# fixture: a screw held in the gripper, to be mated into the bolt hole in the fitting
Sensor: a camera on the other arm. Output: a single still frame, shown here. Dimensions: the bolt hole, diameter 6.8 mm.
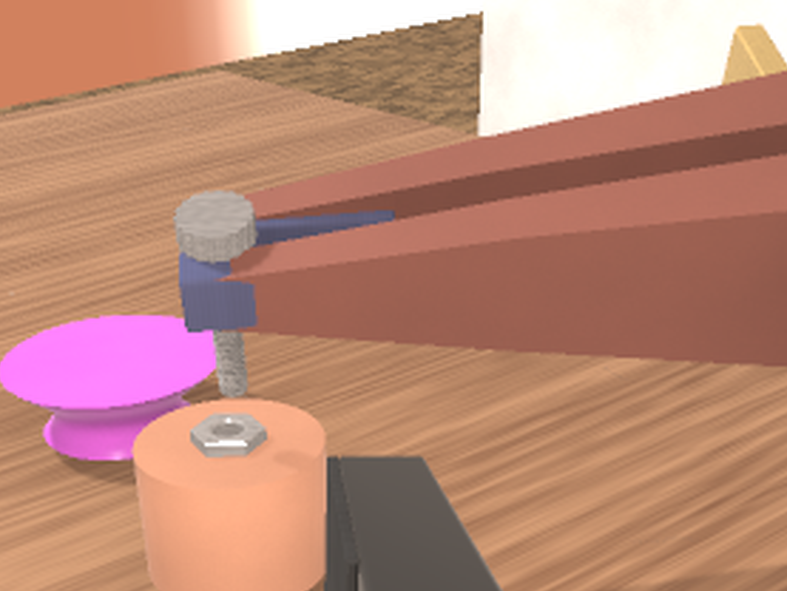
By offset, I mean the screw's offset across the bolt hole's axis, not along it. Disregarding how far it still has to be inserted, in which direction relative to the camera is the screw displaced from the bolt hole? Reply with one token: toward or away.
toward
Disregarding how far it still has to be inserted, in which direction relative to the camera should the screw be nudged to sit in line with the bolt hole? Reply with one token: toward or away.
away
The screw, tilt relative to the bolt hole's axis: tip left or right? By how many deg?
right, 1 deg
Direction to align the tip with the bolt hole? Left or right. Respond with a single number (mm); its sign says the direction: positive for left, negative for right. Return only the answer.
2.0
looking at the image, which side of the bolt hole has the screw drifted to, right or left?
right
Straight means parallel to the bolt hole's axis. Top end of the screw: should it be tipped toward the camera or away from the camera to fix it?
away
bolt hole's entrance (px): (227, 427)
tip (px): (233, 388)
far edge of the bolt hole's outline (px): (227, 420)
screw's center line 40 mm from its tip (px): (215, 222)
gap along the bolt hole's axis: 10.8 mm
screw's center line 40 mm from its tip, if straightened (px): (218, 191)
